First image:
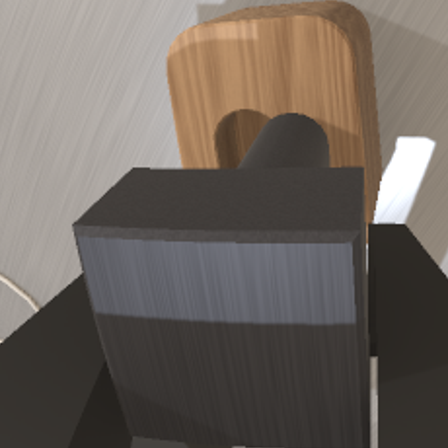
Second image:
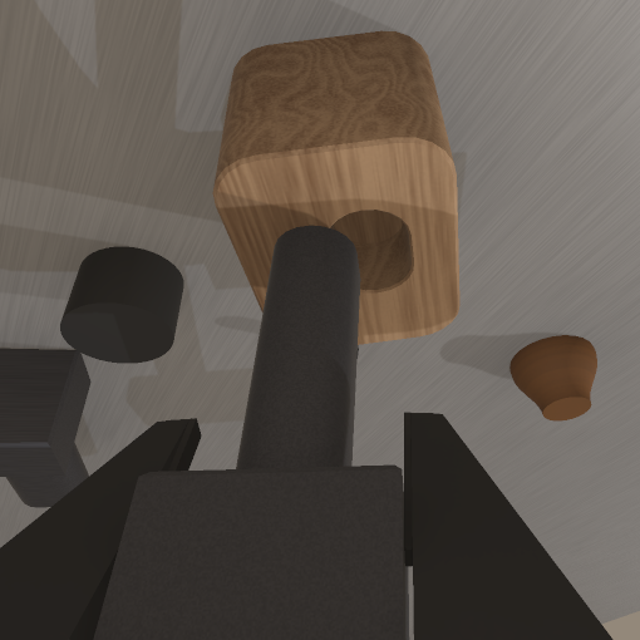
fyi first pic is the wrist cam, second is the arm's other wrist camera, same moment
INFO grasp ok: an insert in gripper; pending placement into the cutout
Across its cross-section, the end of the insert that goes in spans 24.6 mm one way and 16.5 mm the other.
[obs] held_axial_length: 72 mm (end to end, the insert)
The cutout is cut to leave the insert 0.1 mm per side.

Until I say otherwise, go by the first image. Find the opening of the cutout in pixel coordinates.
(251, 161)

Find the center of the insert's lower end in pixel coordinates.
(294, 162)

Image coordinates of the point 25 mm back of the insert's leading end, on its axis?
(278, 206)

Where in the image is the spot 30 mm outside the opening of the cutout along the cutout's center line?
(208, 215)

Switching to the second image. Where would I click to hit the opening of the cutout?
(370, 254)

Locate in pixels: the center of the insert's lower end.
(319, 262)

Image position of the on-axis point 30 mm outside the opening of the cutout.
(381, 379)

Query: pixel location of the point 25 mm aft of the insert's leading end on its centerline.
(308, 368)

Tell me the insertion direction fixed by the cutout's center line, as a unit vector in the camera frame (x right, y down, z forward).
[-0.11, -0.74, 0.66]

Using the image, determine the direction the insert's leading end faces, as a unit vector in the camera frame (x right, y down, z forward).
[-0.02, -0.76, 0.65]

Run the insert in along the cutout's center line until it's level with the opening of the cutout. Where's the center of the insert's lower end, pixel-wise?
(319, 259)

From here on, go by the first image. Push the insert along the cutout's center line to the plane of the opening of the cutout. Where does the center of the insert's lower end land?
(295, 161)

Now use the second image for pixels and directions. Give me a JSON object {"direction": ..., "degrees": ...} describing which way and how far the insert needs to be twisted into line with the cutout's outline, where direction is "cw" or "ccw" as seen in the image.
{"direction": "ccw", "degrees": 3}

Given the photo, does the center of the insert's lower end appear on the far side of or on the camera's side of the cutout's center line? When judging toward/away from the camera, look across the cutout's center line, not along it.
far side

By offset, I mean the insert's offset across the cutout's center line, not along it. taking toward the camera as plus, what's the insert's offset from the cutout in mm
-0.9 mm

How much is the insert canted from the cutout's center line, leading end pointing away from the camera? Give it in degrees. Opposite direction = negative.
-1

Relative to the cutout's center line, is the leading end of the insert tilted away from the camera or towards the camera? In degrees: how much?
towards, 1 deg

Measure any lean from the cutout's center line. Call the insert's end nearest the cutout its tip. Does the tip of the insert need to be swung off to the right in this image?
No.

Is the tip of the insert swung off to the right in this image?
Yes.
